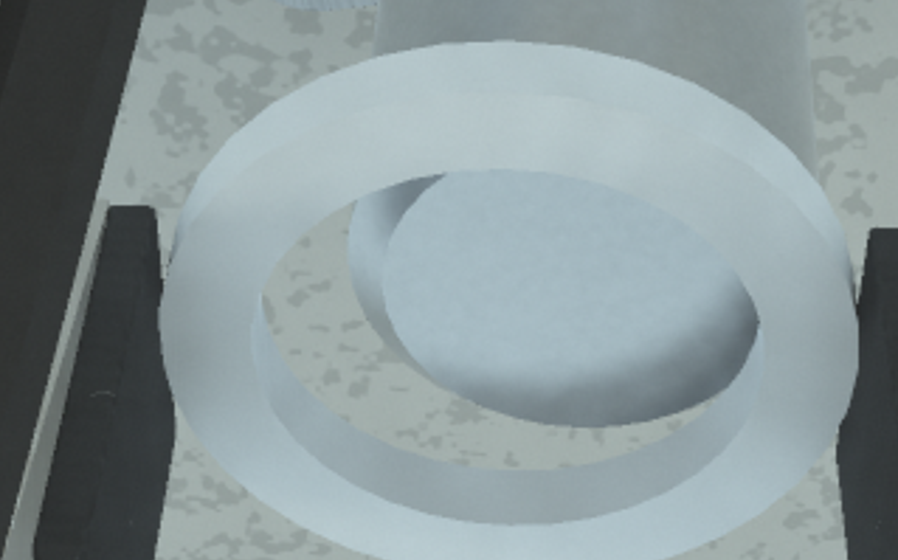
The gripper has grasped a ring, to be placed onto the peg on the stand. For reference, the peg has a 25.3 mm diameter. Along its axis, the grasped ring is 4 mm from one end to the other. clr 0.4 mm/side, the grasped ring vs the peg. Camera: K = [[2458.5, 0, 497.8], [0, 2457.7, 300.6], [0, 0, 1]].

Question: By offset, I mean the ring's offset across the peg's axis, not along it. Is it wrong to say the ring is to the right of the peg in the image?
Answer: Yes
